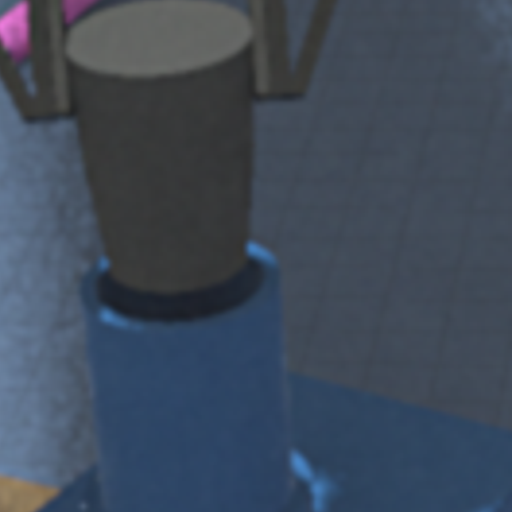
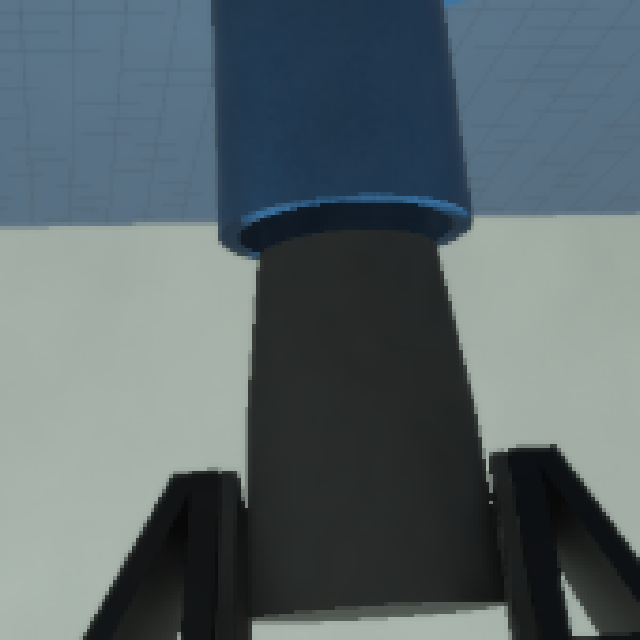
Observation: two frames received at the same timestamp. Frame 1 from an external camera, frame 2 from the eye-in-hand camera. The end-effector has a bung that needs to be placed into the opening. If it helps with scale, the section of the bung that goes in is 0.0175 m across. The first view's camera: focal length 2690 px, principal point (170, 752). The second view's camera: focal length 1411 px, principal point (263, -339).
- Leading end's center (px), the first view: (177, 258)
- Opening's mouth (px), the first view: (179, 281)
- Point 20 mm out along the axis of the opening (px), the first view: (163, 99)
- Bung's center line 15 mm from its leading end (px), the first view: (165, 123)
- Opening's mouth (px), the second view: (345, 232)
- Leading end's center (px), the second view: (347, 254)
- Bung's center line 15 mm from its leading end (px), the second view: (365, 465)
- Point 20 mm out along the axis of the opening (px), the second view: (369, 513)
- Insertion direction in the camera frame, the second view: [-0.05, -0.80, 0.60]
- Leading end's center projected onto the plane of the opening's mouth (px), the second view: (345, 228)
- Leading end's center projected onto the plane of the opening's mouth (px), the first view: (179, 276)

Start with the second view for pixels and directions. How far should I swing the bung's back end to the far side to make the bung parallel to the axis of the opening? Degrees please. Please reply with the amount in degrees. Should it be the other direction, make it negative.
0

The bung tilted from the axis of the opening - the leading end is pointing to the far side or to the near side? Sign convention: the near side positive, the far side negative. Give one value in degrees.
0

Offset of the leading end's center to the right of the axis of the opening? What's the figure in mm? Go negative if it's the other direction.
0.0

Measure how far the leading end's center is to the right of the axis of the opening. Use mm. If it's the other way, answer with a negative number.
0.0

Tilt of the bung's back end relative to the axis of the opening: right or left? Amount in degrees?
0°
